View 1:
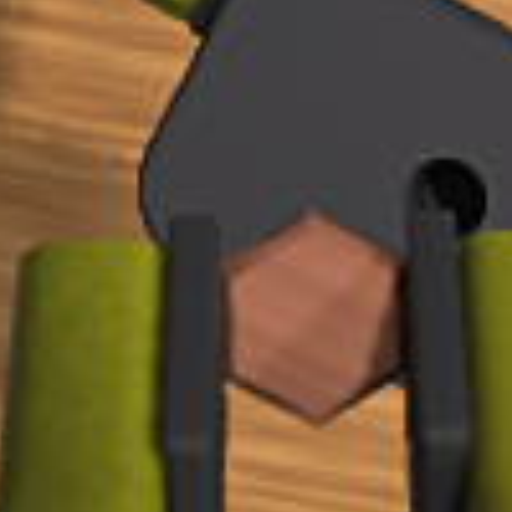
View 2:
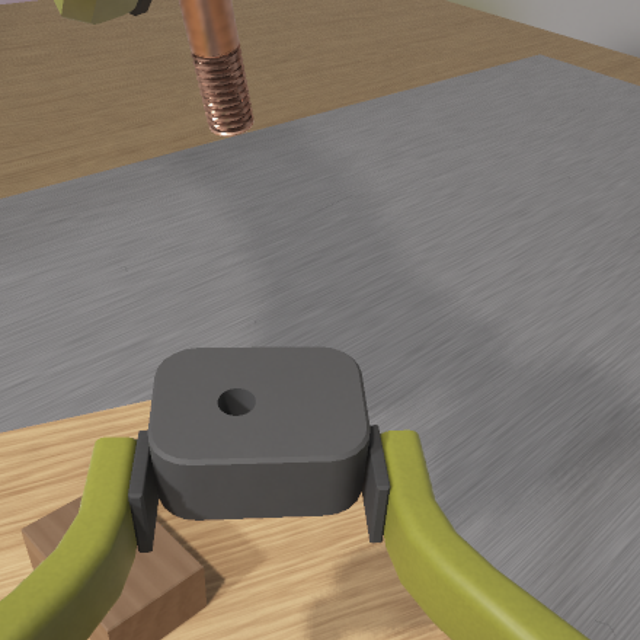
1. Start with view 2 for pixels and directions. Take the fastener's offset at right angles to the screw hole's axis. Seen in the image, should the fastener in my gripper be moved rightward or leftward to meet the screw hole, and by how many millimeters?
Leftward, 1.1 mm
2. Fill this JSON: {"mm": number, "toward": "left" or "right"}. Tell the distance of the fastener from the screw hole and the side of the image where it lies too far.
{"mm": 1.1, "toward": "right"}
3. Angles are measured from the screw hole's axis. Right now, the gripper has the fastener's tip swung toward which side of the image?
Right
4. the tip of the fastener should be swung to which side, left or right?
left
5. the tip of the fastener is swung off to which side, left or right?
right
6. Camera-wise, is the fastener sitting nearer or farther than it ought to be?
farther
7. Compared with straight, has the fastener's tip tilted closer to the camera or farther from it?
Farther from the camera.
